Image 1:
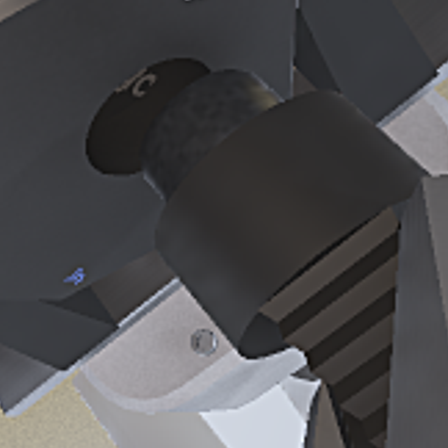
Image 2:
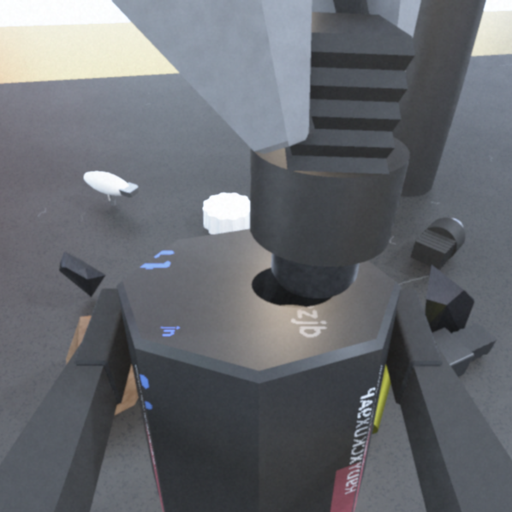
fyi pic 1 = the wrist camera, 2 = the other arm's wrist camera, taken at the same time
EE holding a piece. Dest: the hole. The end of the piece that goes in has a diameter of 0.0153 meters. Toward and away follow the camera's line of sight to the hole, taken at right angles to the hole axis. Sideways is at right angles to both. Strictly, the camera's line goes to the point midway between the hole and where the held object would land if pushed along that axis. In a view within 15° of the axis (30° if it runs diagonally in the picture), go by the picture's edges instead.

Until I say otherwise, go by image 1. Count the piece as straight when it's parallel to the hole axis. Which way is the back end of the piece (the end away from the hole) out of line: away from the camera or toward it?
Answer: Away from the camera

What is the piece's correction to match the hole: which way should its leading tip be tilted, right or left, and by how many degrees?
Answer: Right, 2 degrees

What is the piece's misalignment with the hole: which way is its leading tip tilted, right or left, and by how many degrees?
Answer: Left, 2 degrees

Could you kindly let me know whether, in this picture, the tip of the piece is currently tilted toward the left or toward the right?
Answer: The tip is tilted toward the left.

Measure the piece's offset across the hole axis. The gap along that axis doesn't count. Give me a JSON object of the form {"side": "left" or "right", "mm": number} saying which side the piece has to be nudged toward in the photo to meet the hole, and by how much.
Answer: {"side": "left", "mm": 3.3}

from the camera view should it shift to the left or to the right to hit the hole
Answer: to the left
